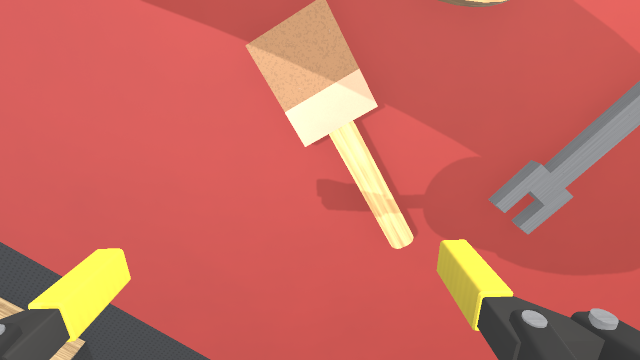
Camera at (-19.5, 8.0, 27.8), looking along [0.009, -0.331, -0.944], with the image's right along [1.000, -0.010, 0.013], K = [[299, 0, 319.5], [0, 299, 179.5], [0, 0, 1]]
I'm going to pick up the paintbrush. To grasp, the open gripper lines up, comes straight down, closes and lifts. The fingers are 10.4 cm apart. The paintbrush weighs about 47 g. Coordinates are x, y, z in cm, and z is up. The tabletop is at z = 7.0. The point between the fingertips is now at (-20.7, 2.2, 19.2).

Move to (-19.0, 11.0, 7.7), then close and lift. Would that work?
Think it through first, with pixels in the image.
Open fingertips: (238, 24) and (410, 21)
Their height above the table: 0.7 cm
Way in: clear.
The fingers overlap it by 0.5 cm from their tips.
They meet a corner or a slope.
That's too steep for friction to hold.
Answer: No

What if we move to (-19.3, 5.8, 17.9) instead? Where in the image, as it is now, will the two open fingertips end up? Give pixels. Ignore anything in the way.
(167, 150) and (476, 142)
